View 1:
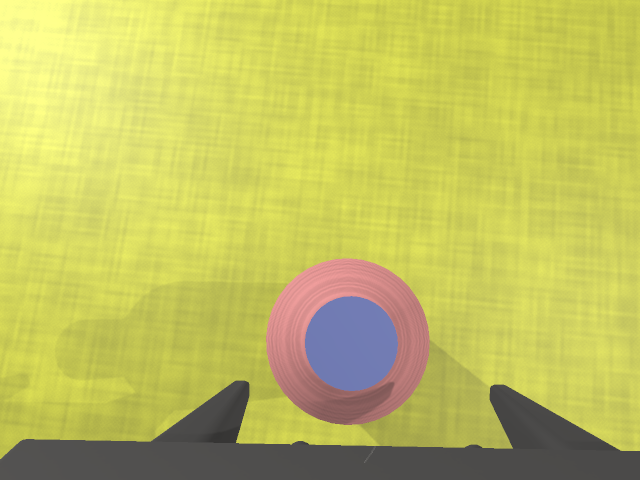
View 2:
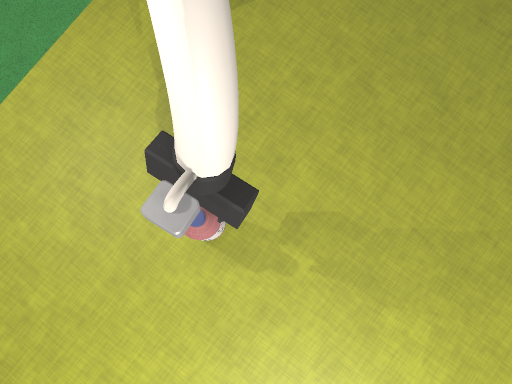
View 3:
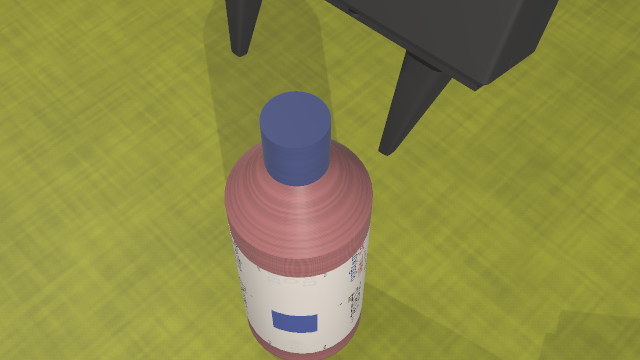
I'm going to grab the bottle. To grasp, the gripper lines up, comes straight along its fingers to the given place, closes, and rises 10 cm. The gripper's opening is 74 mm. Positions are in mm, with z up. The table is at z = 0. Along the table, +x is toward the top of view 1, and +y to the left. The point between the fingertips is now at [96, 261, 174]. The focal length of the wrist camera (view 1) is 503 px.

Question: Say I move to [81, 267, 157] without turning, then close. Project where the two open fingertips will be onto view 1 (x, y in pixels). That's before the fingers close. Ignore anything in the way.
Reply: [238, 431] and [458, 435]

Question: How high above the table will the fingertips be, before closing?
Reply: 157 mm

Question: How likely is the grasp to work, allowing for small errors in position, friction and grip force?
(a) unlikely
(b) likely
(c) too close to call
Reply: a

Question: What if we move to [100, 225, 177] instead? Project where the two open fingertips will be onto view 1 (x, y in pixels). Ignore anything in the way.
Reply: [365, 378] and [612, 381]

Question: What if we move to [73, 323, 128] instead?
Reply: [111, 436] and [297, 440]

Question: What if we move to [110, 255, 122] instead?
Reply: [285, 341] and [464, 343]

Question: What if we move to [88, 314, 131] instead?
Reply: [135, 398] and [321, 401]
